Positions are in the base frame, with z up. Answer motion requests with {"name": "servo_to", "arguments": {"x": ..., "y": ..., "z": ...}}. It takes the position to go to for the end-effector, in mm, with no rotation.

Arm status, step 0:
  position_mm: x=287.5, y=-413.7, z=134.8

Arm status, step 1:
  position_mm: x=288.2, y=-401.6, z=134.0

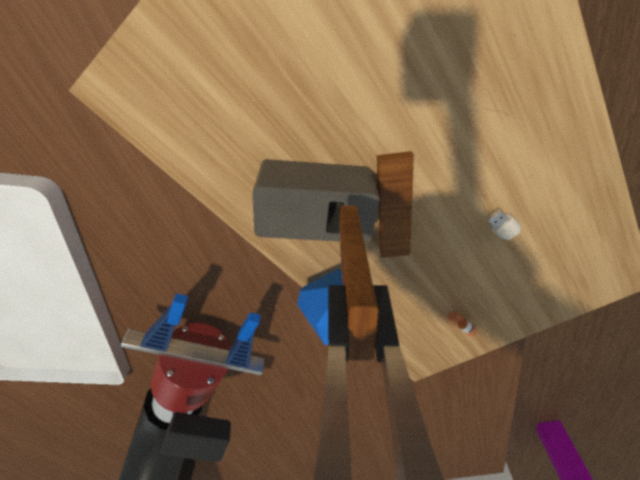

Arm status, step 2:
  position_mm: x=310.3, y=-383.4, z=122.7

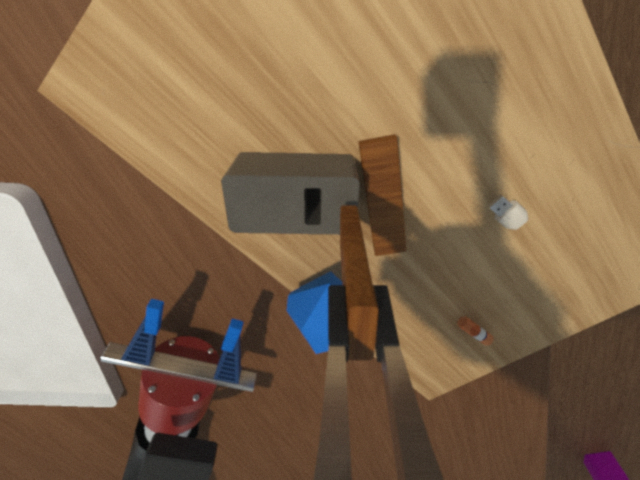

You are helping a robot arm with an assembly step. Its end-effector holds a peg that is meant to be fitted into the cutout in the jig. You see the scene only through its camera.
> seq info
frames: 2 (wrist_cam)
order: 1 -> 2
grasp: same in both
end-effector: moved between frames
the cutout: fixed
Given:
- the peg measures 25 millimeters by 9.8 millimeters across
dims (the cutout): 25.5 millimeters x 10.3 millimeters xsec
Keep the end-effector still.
{"name": "servo_to", "arguments": {"x": 310.3, "y": -383.4, "z": 122.7}}
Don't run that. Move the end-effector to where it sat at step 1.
{"name": "servo_to", "arguments": {"x": 288.2, "y": -401.6, "z": 134.0}}
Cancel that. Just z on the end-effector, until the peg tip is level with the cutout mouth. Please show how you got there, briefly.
Now at x=310.3, y=-383.4, z=122.7
Move by x=0.0, y=0.0, z=-12.7
x: 310.3 + 0.0 = 310.3
y: -383.4 + 0.0 = -383.4
z: 122.7 - 12.7 = 110.0
Final answer: {"name": "servo_to", "arguments": {"x": 310.3, "y": -383.4, "z": 110.0}}
